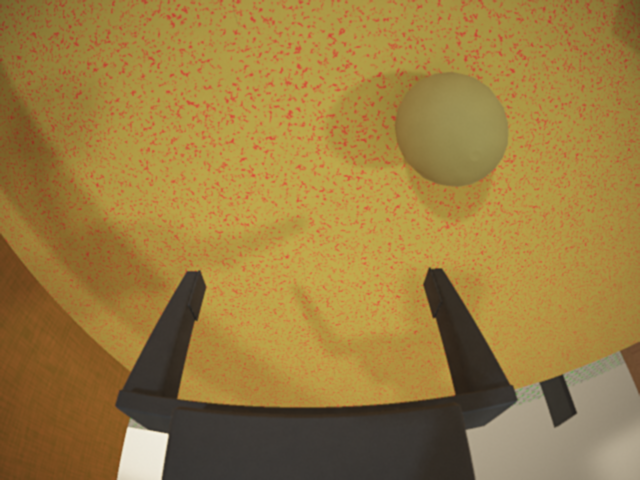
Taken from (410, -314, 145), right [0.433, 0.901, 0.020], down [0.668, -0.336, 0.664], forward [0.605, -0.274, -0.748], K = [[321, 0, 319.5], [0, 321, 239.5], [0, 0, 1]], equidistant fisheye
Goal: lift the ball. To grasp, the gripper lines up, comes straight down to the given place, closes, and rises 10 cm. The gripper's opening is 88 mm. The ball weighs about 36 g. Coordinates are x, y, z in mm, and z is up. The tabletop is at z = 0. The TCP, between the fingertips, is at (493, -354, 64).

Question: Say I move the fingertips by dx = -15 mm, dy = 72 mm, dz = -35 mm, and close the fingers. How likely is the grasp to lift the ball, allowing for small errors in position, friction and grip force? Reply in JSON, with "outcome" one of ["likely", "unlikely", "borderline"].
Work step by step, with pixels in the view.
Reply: Open fingertips: (350, 128) and (537, 144)
Their height above the table: 29 mm
Way in: clear.
The fingers overlap it by 20 mm from their tips.
Width at the pads: 47 mm
Once gripped, the pads press on it about 10° from head-on.
Weight: about 36 g
Center of mass: (451, 129), 1 mm horizontally from the middle of where it's gripped
The pads can hold that.
Answer: {"outcome": "likely"}
